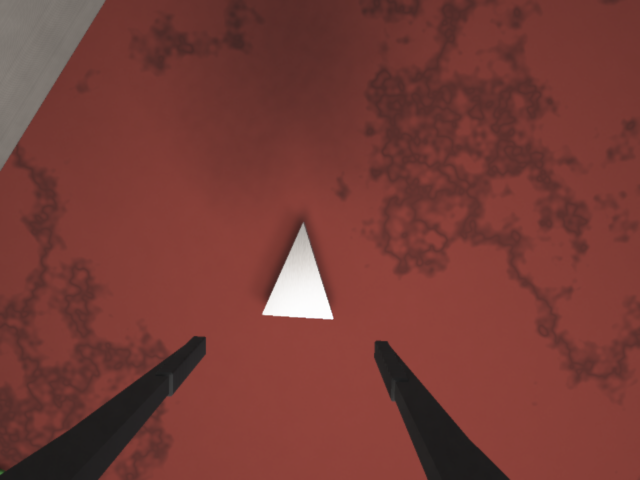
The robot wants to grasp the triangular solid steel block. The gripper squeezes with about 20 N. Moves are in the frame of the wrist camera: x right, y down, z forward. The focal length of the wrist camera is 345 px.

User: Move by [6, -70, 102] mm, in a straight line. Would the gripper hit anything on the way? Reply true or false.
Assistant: false

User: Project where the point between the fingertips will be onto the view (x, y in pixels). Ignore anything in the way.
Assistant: [311, 205]

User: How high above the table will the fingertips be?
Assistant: 20 mm

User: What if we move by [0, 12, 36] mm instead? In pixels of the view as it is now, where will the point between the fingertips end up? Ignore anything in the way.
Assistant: [296, 348]

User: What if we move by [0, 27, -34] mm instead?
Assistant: [281, 463]

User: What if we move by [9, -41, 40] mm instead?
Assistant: [312, 248]

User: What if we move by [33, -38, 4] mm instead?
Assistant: [367, 257]
